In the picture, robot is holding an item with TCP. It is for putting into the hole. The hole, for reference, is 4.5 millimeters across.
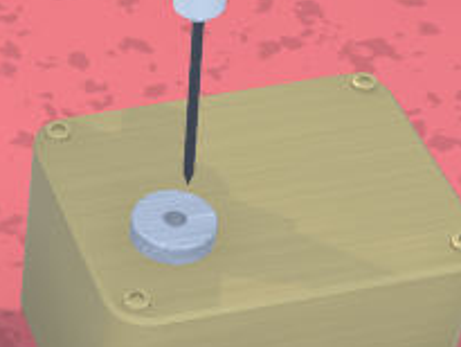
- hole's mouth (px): (174, 217)
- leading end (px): (187, 184)
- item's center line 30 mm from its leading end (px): (196, 53)
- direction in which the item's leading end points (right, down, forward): [0.06, 0.66, 0.75]
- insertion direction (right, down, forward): [-0.01, 0.65, 0.76]
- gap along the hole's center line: 9.0 mm
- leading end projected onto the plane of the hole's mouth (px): (182, 219)
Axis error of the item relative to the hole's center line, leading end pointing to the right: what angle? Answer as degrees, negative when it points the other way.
4
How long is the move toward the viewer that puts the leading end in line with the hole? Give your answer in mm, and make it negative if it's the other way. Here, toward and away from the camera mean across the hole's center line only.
-0.3
